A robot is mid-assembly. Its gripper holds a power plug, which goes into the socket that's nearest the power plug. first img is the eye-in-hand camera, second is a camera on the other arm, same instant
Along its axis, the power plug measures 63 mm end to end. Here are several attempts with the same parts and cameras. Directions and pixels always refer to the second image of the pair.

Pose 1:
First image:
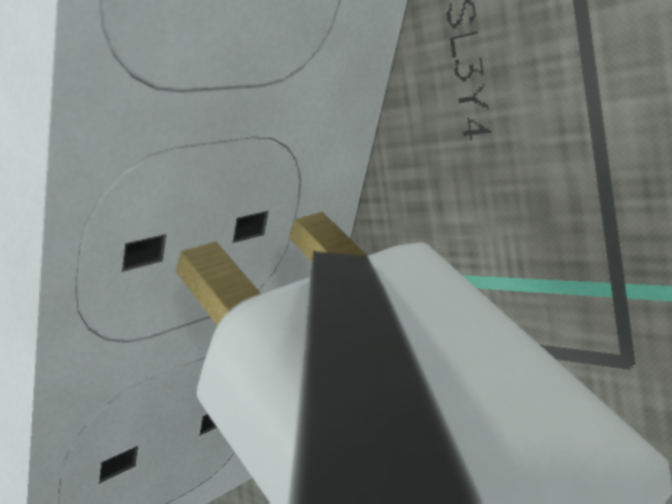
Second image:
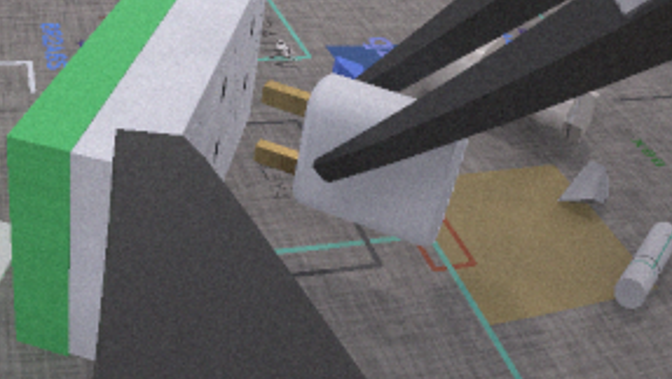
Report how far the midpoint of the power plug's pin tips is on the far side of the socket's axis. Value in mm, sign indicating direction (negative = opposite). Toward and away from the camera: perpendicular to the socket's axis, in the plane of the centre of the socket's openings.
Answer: 6
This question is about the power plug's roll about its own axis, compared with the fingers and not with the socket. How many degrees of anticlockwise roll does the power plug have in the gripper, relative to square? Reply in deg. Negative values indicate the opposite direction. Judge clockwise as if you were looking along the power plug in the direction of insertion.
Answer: 0
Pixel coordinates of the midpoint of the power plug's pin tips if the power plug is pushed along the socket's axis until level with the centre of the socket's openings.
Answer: [224, 113]

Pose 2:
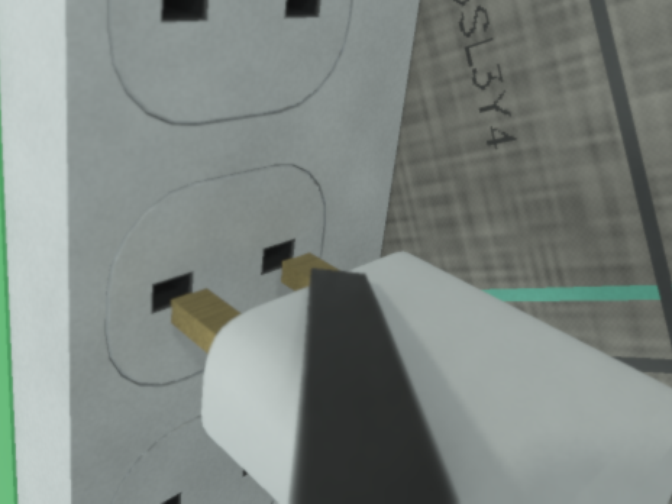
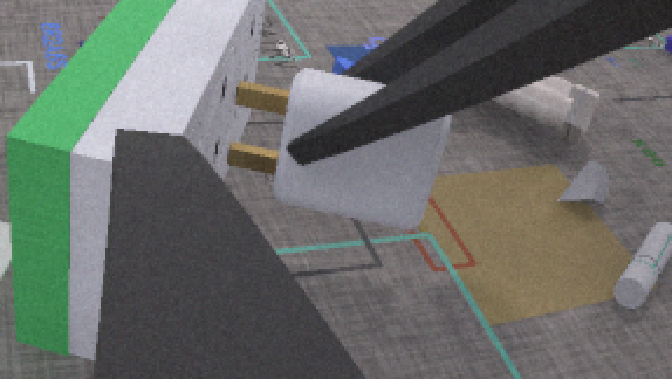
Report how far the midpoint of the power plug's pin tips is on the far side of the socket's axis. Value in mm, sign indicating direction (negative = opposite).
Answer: 0
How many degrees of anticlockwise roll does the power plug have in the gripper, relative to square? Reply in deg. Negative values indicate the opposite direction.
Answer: 0
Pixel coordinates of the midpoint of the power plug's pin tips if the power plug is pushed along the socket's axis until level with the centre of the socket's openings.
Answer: [220, 120]

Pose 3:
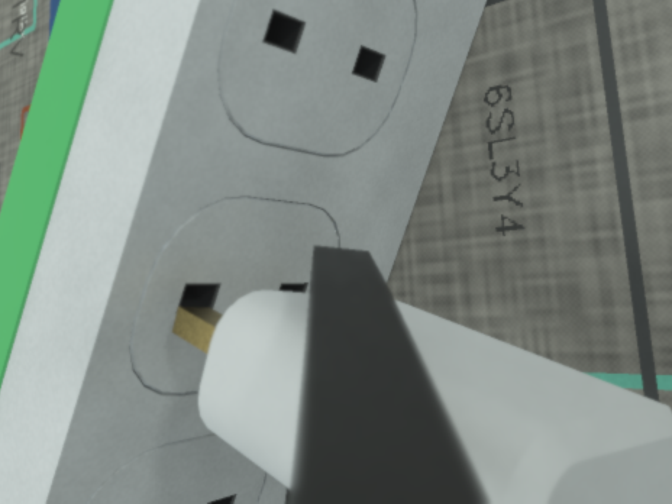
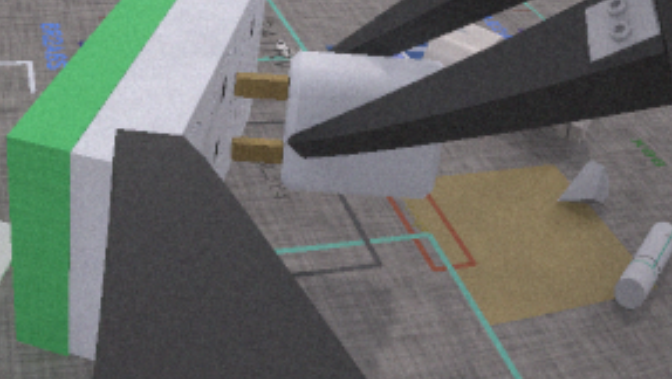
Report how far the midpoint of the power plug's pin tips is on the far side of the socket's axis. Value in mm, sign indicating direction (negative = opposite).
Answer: -4
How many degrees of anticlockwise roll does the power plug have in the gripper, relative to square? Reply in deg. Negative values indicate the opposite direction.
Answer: -20
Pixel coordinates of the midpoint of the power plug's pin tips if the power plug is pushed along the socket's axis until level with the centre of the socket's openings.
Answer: [219, 114]

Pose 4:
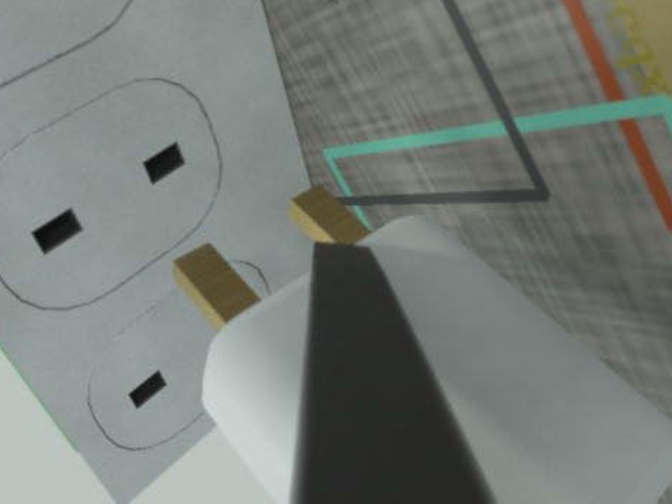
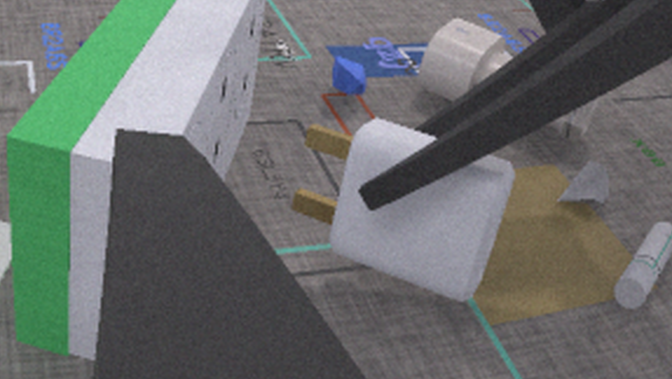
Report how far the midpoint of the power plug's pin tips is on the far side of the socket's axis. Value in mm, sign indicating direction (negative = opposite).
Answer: 5
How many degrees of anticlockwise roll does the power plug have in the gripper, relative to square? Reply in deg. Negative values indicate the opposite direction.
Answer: 15
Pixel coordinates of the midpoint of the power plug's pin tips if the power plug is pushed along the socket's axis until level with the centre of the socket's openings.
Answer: [216, 148]

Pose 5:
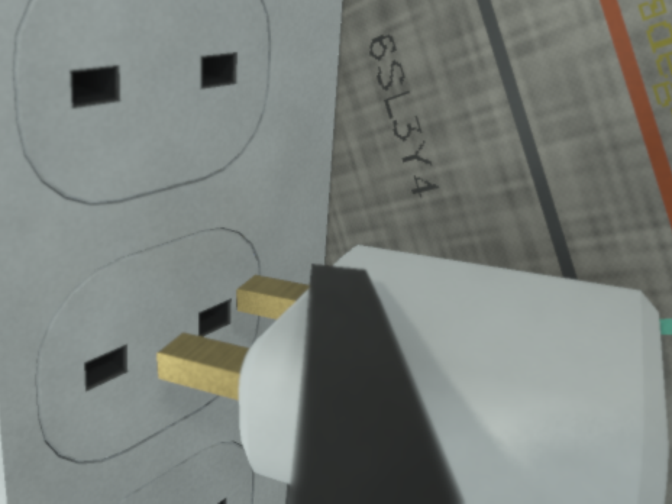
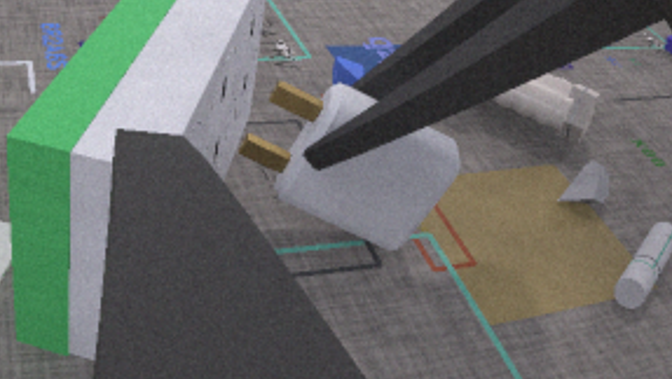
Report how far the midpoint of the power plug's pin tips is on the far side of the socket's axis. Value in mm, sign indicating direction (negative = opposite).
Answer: 7
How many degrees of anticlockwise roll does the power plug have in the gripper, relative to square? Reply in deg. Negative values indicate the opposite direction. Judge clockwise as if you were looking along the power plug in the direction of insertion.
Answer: -2
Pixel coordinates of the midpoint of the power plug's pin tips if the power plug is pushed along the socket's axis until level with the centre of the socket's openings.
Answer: [225, 110]
